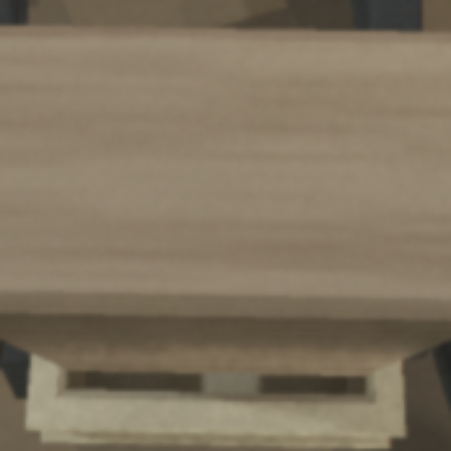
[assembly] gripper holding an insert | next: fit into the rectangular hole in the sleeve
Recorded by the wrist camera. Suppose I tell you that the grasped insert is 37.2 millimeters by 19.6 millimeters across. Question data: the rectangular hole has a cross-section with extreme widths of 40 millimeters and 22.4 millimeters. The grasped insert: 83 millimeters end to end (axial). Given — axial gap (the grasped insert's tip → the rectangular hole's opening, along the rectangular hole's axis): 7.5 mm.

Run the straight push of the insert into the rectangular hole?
Yes. It's lined up and straight, so push it straight in.
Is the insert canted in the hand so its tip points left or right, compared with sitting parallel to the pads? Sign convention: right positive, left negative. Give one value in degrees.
0
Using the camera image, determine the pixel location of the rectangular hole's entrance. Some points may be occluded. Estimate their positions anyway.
[217, 300]
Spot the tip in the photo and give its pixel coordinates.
[217, 290]
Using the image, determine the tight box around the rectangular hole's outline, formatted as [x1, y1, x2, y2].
[64, 211, 367, 395]
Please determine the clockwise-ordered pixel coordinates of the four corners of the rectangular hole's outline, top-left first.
[76, 211], [360, 216], [367, 395], [64, 389]
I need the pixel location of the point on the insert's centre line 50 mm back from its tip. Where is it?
[218, 232]
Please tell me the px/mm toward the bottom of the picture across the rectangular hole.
7.9
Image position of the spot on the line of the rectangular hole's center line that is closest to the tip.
[217, 294]
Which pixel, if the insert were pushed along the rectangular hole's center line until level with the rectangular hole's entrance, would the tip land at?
[217, 296]
